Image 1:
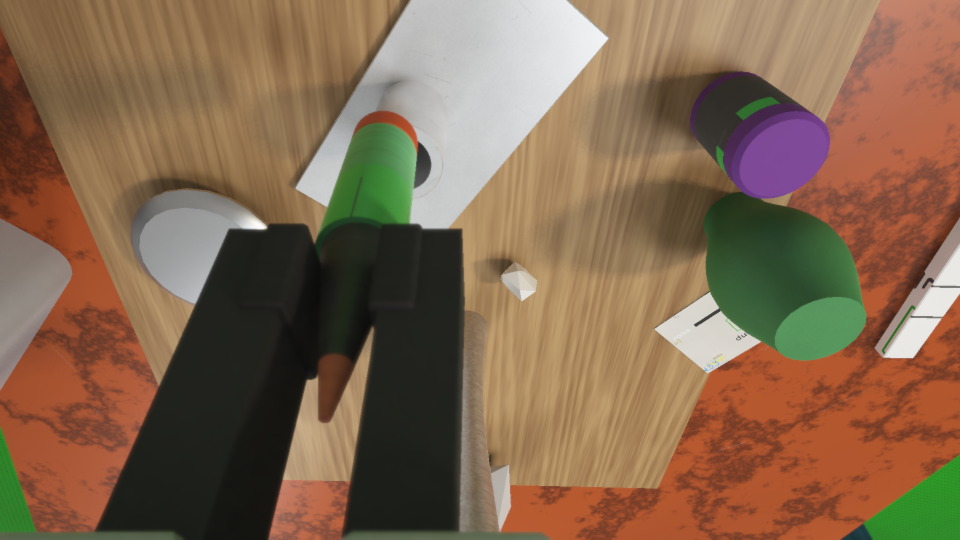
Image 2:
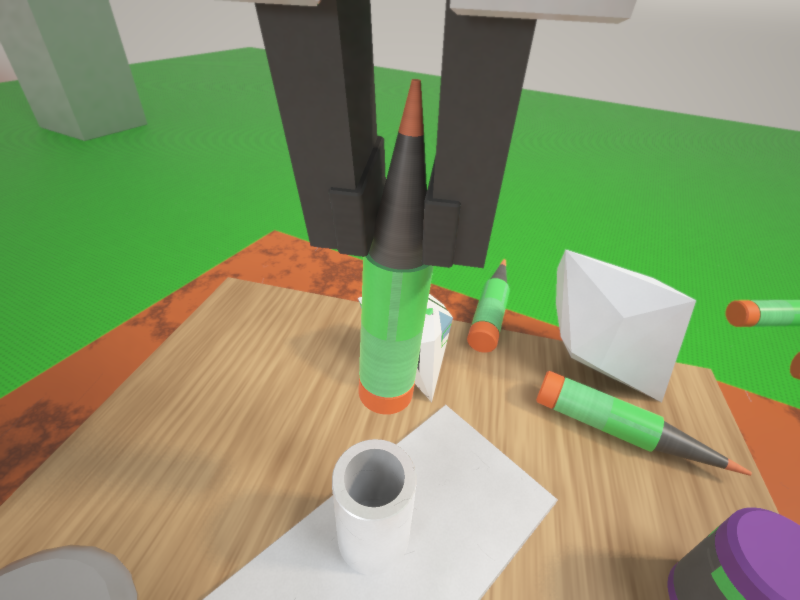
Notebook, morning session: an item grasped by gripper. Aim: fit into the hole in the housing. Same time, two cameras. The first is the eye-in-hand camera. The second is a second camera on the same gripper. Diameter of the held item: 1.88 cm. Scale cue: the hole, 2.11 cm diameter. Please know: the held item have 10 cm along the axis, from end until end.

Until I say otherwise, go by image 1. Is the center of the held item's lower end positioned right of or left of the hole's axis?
Left

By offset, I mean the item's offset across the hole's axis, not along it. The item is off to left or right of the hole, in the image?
Left

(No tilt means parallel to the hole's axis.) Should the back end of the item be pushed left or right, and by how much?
Left, 2.3°

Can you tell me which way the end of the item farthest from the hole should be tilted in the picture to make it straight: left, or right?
Left

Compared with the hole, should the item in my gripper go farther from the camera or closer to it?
It should go farther from the camera.

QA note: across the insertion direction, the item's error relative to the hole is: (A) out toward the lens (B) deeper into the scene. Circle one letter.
A

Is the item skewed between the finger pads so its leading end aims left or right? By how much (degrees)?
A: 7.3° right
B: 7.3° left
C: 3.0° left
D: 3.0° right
C
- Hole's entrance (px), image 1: (401, 163)
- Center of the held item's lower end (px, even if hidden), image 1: (386, 140)
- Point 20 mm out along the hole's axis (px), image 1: (394, 190)
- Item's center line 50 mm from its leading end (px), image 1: (365, 232)
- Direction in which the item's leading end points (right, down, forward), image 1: [-0.05, -0.60, 0.80]
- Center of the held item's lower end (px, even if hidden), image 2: (385, 393)
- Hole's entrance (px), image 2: (374, 476)
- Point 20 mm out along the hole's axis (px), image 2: (375, 443)
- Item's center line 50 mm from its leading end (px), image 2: (396, 278)
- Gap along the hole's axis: 23 mm
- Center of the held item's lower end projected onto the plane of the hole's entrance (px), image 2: (384, 431)
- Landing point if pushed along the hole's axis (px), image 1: (395, 113)

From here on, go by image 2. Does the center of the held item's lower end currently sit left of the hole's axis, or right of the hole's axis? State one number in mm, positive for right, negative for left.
3
